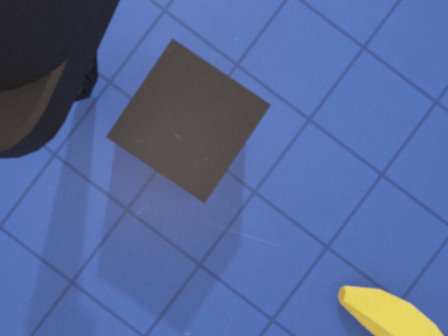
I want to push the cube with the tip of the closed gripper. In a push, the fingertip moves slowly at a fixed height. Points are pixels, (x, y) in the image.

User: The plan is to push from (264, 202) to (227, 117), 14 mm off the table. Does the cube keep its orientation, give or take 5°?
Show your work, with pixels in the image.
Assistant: In the image, it goes mostly up.
The center of mass is at (184, 125).
The push's line passes right of the center of mass.
Pushing up, right of the center of mass, turns it counterclockwise.
Answer: No.
